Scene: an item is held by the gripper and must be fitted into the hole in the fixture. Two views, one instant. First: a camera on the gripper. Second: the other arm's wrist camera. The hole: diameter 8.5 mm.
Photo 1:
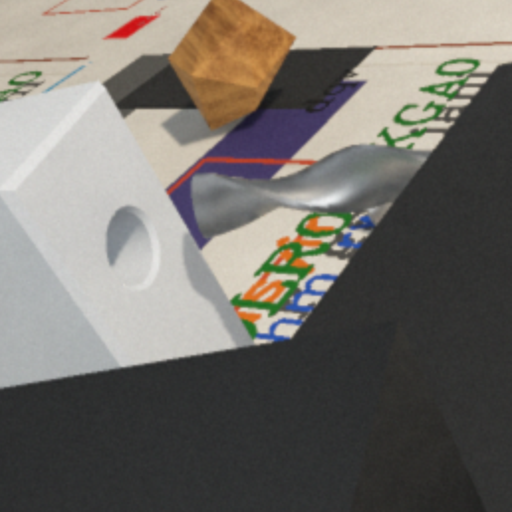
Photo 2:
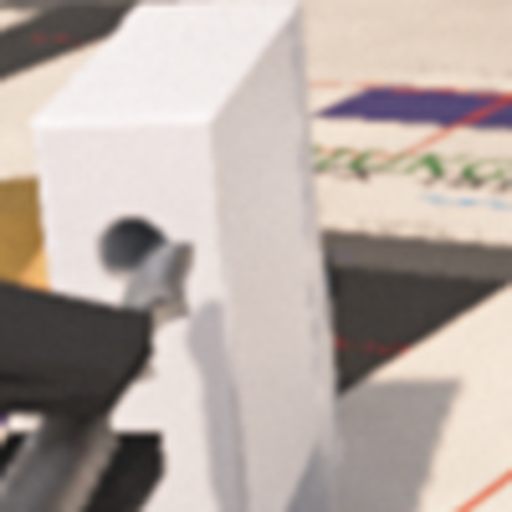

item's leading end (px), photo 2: (175, 269)
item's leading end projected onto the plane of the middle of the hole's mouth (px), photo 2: (185, 254)
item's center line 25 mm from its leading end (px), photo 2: (129, 346)
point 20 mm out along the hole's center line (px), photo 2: (95, 308)
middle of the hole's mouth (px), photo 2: (134, 254)
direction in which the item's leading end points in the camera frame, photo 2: [0.18, -0.32, 0.93]
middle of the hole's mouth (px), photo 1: (134, 247)
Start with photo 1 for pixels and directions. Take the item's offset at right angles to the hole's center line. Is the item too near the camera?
No
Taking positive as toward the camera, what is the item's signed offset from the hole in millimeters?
-5 mm
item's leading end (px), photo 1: (201, 206)
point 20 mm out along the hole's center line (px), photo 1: (303, 213)
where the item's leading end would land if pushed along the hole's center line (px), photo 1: (155, 215)
